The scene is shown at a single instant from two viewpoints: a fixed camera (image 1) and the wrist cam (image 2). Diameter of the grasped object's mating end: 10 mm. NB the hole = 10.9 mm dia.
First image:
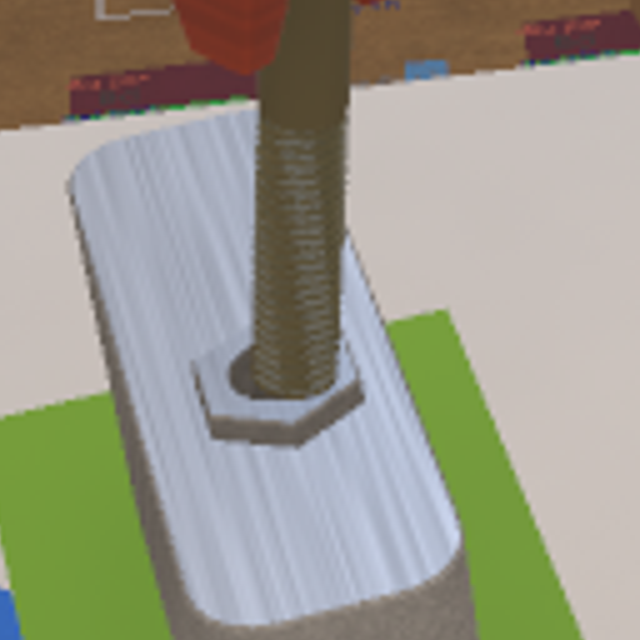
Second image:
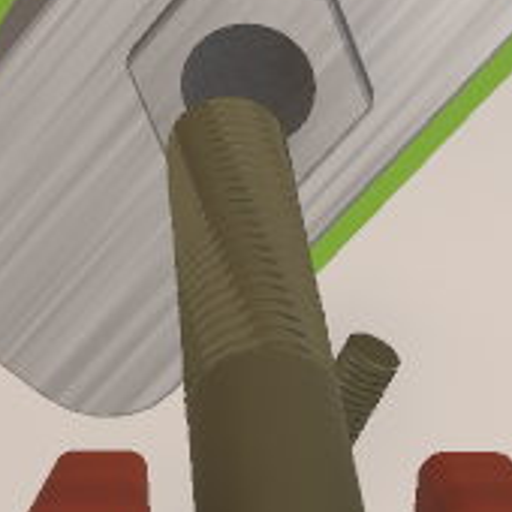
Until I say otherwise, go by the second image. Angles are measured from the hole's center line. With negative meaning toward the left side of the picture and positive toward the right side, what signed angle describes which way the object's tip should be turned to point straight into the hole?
+9.3°
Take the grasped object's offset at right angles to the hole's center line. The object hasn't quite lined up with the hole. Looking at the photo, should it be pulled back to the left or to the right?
It should be pulled back to the right.
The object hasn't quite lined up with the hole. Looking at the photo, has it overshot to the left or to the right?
It has overshot to the left.
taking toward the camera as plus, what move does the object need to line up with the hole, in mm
+4.7 mm
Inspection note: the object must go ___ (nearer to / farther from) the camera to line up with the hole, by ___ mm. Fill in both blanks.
Nearer to, 4.7 mm
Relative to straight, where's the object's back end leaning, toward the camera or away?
It's leaning away from the camera.
